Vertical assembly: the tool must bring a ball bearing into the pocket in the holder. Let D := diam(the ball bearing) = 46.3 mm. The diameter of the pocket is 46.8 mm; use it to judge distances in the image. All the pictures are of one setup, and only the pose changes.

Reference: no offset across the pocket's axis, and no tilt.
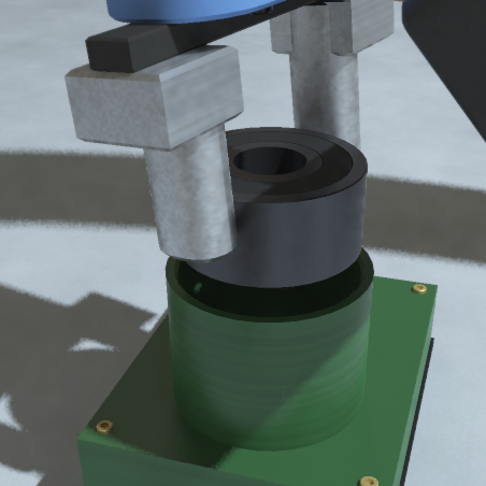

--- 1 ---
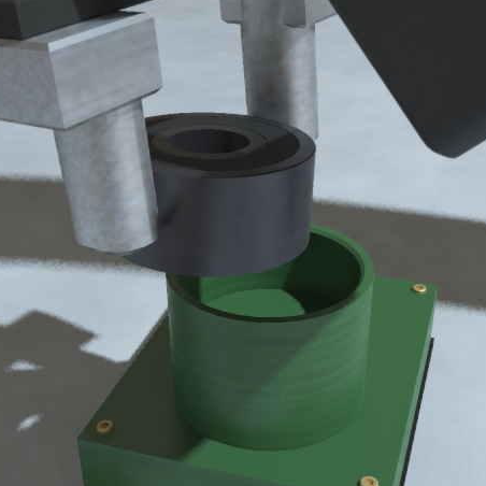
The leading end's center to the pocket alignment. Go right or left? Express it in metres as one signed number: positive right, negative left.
0.0146
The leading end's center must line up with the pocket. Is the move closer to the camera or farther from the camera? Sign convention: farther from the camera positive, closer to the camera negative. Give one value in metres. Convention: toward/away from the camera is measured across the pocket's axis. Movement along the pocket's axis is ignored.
0.0153
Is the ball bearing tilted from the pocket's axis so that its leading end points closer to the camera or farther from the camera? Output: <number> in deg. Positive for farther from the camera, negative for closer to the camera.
-4
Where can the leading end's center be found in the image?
[208, 231]
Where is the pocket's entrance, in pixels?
[269, 265]
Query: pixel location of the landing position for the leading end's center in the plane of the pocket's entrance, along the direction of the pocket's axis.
[210, 297]
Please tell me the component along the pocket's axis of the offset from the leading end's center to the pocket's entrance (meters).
0.0177

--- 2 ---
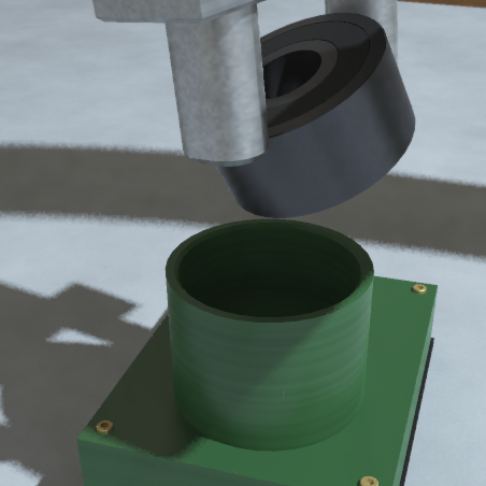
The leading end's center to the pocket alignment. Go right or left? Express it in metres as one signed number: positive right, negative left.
-0.0116
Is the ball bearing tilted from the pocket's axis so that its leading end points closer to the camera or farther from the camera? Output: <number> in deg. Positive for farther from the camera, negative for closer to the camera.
13
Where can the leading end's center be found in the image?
[319, 149]
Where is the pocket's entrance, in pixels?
[269, 265]
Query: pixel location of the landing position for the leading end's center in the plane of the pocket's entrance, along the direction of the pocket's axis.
[314, 265]
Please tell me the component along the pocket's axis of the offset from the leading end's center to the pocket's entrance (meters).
0.0315

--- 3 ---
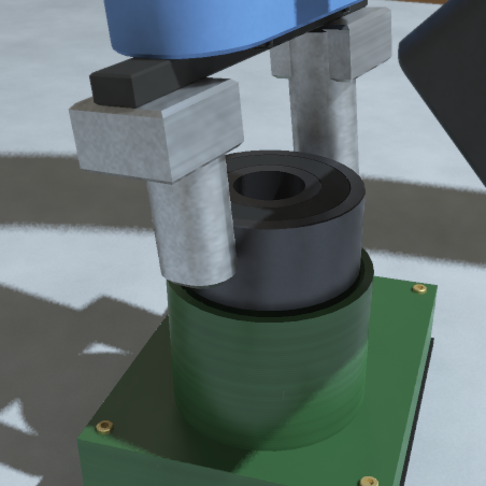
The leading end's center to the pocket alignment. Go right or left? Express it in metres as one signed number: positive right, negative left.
0.0001
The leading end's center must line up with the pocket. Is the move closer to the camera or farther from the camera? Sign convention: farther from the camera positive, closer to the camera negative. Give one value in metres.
0.0000
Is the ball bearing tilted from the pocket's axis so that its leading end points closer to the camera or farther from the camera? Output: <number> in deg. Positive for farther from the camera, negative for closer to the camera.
0
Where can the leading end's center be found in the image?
[269, 262]
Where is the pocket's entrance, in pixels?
[269, 265]
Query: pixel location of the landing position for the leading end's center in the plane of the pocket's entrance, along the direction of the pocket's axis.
[269, 265]
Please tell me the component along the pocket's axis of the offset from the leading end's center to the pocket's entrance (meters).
0.0009

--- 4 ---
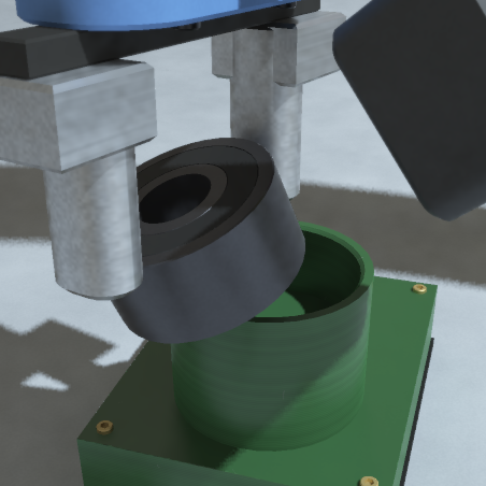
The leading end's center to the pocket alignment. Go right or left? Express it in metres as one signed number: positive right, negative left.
0.0143
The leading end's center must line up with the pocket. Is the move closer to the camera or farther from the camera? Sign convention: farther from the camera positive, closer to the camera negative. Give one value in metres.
0.0174
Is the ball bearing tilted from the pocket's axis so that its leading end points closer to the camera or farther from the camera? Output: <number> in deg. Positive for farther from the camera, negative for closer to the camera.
7
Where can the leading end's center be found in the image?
[210, 271]
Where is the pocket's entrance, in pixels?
[269, 265]
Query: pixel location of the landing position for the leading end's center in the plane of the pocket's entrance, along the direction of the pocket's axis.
[211, 302]
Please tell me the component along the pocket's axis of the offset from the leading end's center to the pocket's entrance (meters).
0.0085

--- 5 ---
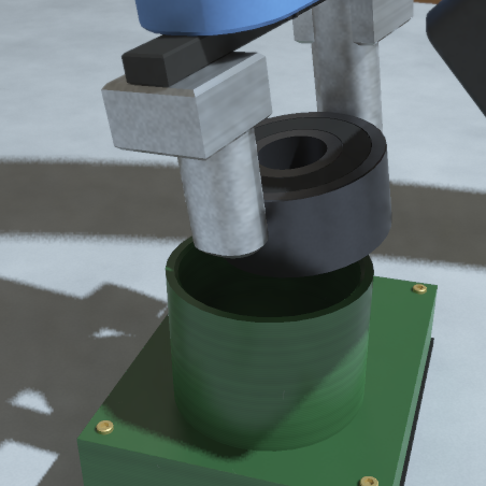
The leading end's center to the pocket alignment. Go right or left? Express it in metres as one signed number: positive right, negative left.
-0.0084
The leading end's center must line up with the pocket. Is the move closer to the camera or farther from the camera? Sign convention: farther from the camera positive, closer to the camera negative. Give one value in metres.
-0.0096
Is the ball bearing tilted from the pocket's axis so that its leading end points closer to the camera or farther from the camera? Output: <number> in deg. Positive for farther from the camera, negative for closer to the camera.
5
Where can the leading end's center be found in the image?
[302, 225]
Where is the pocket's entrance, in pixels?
[269, 265]
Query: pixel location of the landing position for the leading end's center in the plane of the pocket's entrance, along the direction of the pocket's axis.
[301, 247]
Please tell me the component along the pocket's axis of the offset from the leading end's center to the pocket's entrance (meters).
0.0066

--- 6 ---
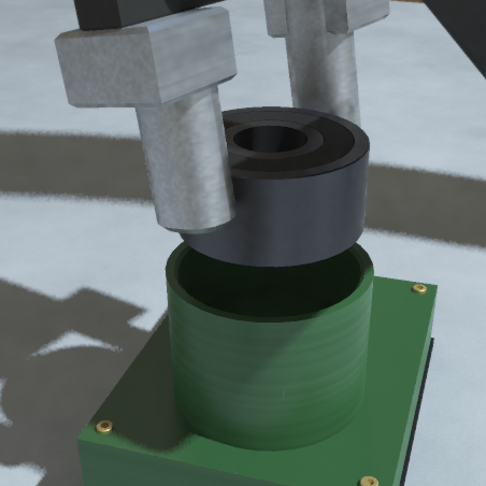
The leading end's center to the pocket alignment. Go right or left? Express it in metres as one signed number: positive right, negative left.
-0.0001
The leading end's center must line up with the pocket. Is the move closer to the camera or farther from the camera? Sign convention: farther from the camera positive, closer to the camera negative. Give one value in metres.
0.0001
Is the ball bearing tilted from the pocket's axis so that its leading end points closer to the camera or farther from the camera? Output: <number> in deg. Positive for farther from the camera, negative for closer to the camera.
0
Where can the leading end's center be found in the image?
[269, 220]
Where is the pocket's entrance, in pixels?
[269, 265]
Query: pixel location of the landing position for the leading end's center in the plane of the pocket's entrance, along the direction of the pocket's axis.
[269, 265]
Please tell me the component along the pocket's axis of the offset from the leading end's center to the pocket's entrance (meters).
0.0127
